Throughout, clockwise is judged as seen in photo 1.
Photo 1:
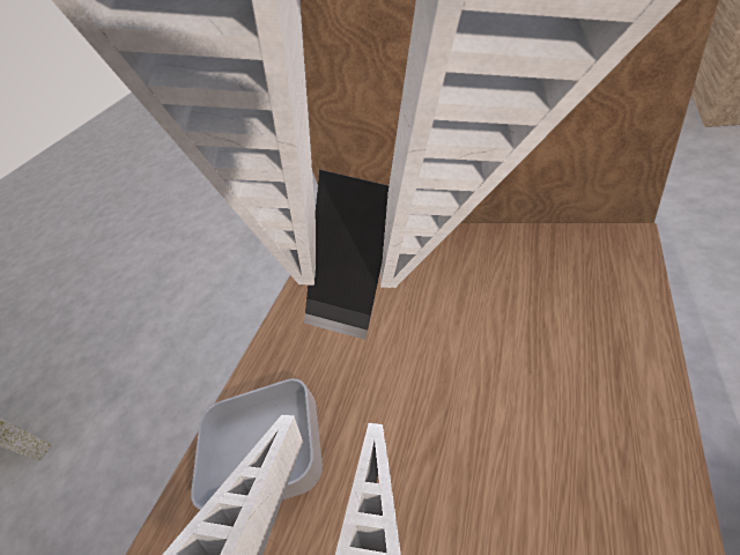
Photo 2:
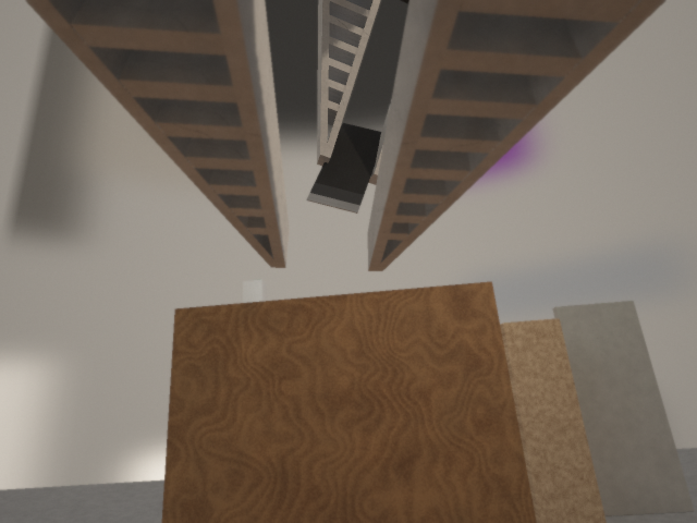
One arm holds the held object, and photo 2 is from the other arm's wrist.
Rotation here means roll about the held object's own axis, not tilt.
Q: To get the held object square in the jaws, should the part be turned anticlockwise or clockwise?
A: Anticlockwise
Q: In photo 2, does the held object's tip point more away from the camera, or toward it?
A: Toward
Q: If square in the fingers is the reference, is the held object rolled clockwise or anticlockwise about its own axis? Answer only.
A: Clockwise
